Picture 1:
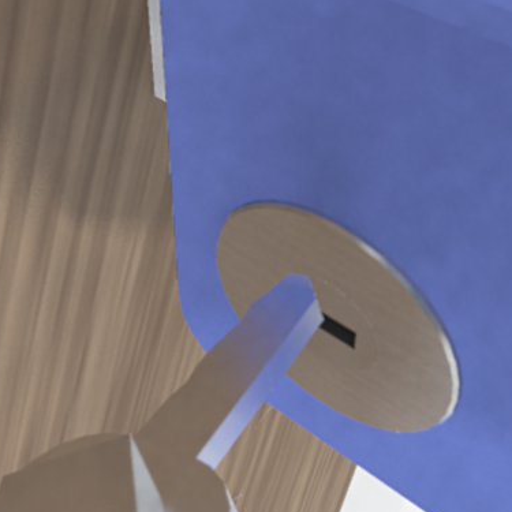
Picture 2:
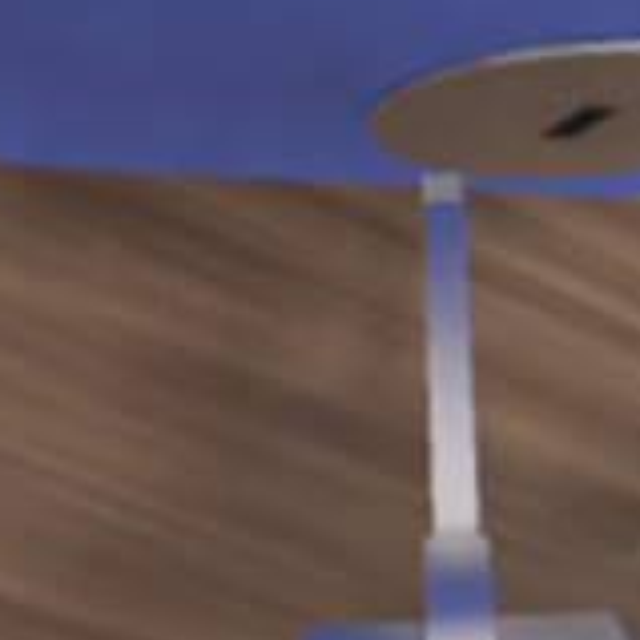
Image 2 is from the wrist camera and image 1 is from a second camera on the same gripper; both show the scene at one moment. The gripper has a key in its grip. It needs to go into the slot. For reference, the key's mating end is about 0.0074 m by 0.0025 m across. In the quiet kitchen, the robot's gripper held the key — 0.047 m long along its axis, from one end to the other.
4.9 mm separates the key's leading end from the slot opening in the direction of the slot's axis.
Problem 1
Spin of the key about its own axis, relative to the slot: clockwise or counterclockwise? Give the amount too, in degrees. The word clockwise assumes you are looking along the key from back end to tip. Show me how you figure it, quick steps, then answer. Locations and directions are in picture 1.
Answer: Across its tip, its midline runs from (293, 283) to (311, 286)
Matched to the slot, that would run from (292, 280) to (312, 289)
So it's rolled about 24° counterclockwise
=> counterclockwise, 24°

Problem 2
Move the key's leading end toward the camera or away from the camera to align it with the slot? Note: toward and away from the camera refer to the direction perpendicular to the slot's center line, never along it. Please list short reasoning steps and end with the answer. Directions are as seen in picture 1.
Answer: Picture 1: tip at (302, 284), slot at (324, 322)
Picture 2: tip at (441, 180), slot at (577, 123)
Let g be the gap along the axis, d the offset away from picture 1's camera, and s the offset to the right in picture 1
s ≈ -4.2 mm
In picture 1 it looks -1.3 mm out along the axis: 0.85 g + 0.52 d + 0.01 s = -1.3
In picture 2 it looks -9.7 mm across the axis (right is positive): 0.62 d + 0.79 s = -9.7
Solving: g = 4.8 mm, d = -10.3 mm
=> away

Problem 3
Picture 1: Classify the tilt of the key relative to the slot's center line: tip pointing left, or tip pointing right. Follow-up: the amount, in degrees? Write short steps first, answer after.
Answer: Tip at (302, 284)
20 mm back along its center line: (192, 426)
If it were straight, that would be at (173, 422)
The difference has a component of 17.2 px right
At about 11.69 px/mm, that's 17.2 / 11.69 = 1.5 mm
Its back end leans asin(1.5 / 20) = 4° that way, so its tip points left
=> left, 4°

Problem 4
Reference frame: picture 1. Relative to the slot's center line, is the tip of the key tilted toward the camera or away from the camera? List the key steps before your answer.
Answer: If it were straight, the key would be seen about 58° from end-on
It's seen about 52° from end-on
Its back end leans 58 - 52 = 6° toward the camera, so its tip points away from the camera
=> away

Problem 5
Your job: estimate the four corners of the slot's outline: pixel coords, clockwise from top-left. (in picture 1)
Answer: (295, 295), (356, 332), (354, 349), (294, 312)

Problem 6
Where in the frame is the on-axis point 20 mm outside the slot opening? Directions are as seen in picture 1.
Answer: (210, 450)

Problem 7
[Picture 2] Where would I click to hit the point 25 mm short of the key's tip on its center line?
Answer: (457, 559)

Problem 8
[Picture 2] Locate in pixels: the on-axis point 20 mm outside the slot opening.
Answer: (603, 399)

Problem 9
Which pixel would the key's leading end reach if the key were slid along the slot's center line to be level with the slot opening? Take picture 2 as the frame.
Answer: (438, 112)

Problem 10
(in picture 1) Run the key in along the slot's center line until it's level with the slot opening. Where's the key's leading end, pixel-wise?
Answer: (330, 255)

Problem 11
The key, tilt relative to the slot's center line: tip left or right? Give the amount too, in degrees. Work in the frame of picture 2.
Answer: 0°
